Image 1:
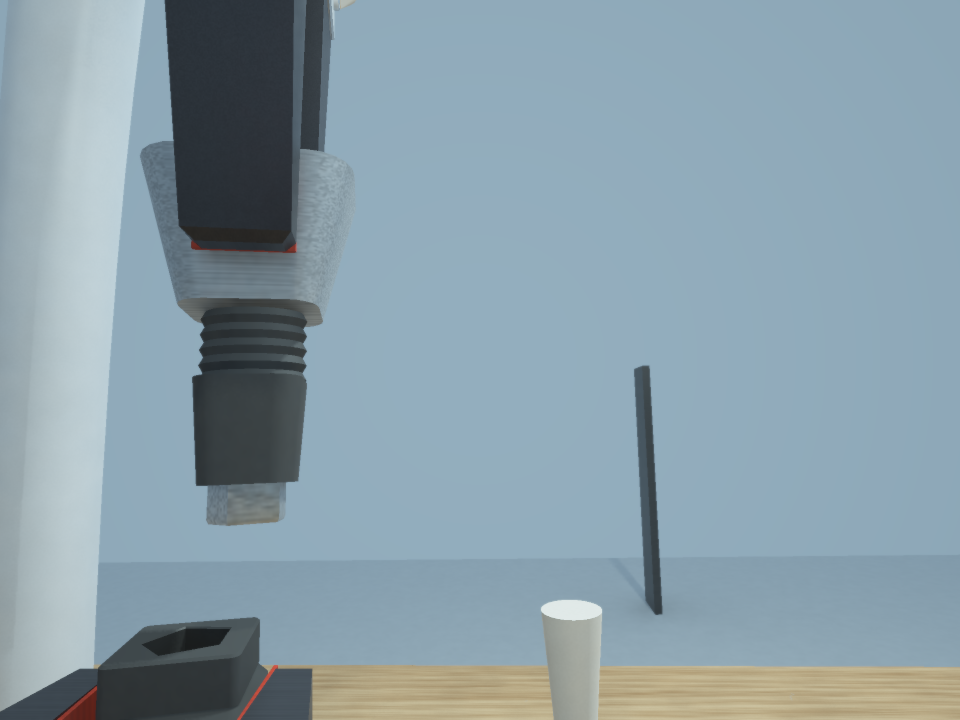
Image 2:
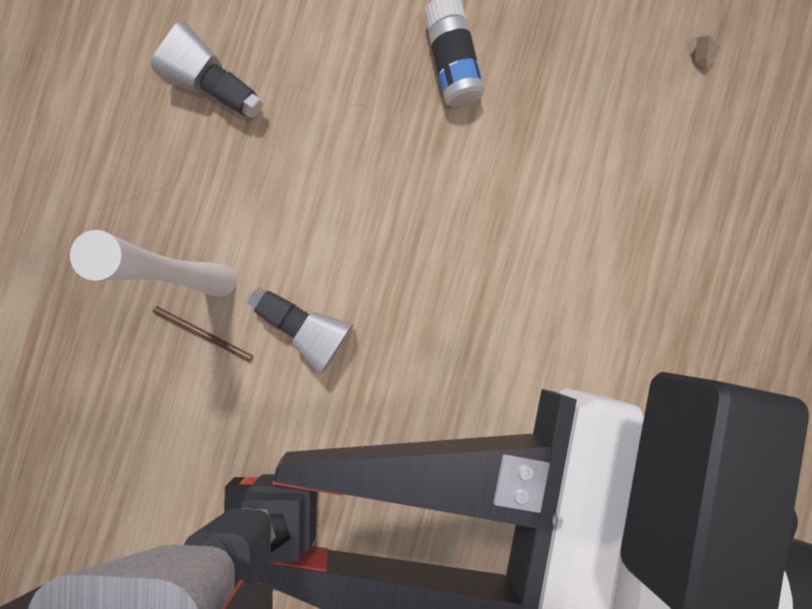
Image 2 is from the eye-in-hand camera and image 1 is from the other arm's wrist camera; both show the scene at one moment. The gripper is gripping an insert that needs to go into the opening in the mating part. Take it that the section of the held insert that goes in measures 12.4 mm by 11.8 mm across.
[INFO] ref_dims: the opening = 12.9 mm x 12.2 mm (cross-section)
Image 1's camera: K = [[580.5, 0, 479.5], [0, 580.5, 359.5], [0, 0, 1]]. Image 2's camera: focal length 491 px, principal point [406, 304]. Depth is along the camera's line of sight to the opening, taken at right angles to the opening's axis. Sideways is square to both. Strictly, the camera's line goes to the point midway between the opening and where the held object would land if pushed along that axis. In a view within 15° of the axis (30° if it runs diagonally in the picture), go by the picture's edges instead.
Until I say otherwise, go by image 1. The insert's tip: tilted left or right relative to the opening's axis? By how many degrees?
1° left
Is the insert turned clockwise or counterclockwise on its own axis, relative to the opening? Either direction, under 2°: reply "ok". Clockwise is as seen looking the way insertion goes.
ok
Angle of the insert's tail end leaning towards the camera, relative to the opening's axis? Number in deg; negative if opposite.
-4
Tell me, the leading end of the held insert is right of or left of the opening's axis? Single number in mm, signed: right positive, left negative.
8
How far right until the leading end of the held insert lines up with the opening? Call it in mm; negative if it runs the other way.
-8
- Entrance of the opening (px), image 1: [187, 638]
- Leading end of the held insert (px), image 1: [248, 522]
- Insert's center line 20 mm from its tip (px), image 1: [252, 401]
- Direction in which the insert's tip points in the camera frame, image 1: [0.04, 0.98, -0.18]
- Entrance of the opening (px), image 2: [269, 532]
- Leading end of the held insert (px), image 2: [254, 527]
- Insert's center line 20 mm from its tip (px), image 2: [222, 563]
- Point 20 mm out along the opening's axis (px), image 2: [248, 564]
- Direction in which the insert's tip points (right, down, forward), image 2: [0.07, 0.03, 1.00]
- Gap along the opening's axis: 18 mm
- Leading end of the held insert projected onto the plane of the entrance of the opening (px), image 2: [272, 503]
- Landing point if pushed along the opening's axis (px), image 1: [245, 635]
